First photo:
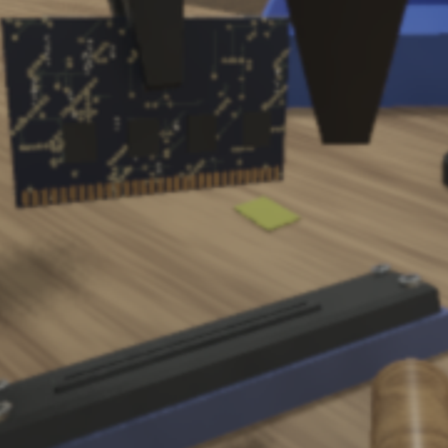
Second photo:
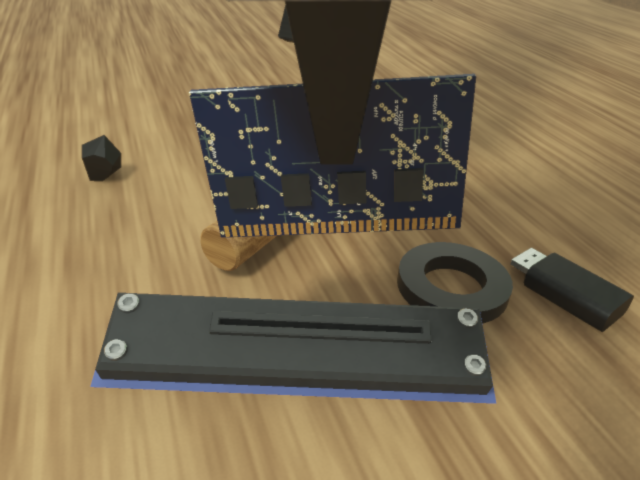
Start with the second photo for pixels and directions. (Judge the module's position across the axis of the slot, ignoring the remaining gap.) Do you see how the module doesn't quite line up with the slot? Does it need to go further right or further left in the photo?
It needs to go further left.
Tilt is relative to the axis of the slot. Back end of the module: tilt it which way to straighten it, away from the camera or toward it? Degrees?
Toward the camera, 14°
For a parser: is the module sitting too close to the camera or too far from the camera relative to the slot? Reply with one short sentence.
It is too far from the camera.
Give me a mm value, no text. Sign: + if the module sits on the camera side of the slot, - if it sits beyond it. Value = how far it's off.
-6.9
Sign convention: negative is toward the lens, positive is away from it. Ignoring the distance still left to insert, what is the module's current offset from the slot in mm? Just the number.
6.9
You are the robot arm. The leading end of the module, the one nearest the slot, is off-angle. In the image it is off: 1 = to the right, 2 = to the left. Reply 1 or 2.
1
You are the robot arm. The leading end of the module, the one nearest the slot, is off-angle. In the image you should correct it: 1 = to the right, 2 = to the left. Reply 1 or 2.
2
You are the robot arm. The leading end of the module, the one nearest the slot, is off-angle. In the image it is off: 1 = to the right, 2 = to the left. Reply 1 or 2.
1
